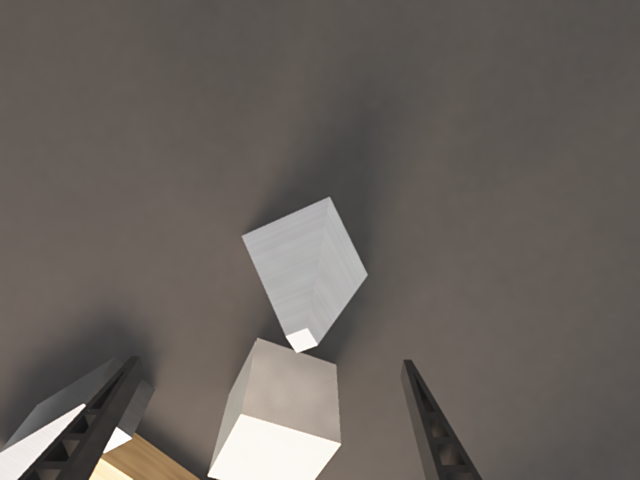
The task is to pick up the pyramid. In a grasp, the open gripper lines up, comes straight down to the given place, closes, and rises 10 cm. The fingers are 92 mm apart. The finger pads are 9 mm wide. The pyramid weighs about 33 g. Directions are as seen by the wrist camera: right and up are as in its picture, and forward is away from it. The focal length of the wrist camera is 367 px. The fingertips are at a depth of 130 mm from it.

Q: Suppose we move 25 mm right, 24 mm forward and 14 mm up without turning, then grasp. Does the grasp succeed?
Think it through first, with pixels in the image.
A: Open fingertips: (230, 312) and (448, 315)
Their height above the table: 16 mm
Way in: clear.
The fingers overlap it by 15 mm from their tips.
They meet a corner or a slope.
That's too steep for friction to hold.
Answer: No.

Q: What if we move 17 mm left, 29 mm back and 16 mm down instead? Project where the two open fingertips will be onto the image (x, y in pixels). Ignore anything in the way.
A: (29, 459) and (364, 462)

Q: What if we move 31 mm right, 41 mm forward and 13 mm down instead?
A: (252, 363) and (449, 366)

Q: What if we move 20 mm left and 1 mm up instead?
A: (85, 361) and (345, 365)

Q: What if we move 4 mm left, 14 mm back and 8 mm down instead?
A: (109, 406) and (399, 409)
